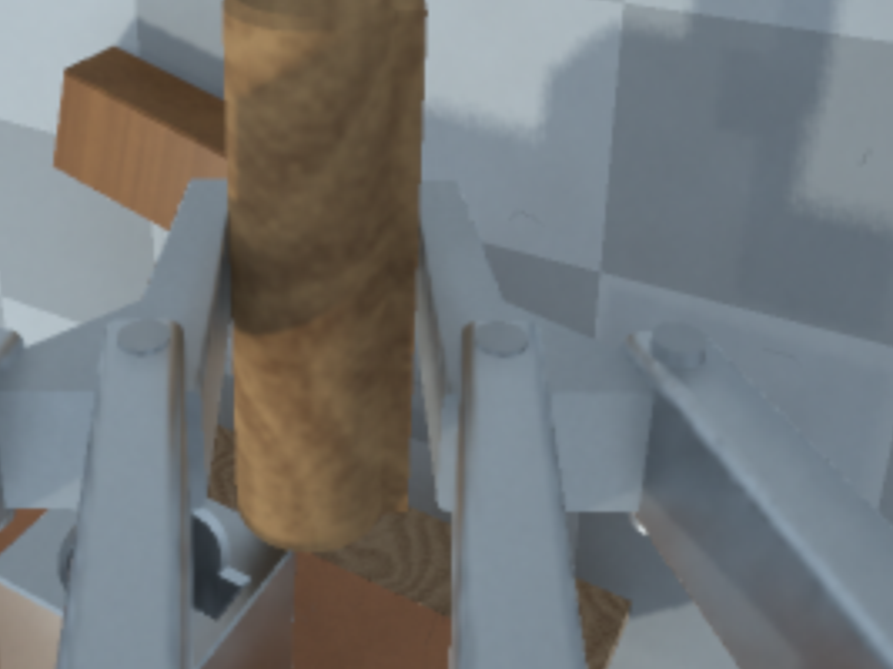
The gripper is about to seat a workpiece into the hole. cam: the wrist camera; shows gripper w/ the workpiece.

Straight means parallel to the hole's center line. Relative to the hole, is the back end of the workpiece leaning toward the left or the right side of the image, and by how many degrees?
Toward the left side, 2 degrees
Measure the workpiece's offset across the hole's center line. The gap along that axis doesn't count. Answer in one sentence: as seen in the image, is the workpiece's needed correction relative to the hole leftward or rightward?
Its needed correction is leftward.
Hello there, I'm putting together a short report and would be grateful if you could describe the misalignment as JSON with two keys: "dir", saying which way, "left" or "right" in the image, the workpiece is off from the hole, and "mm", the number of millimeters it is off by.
{"dir": "right", "mm": 19.5}
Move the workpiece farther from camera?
No
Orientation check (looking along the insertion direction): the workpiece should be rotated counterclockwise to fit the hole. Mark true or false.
False
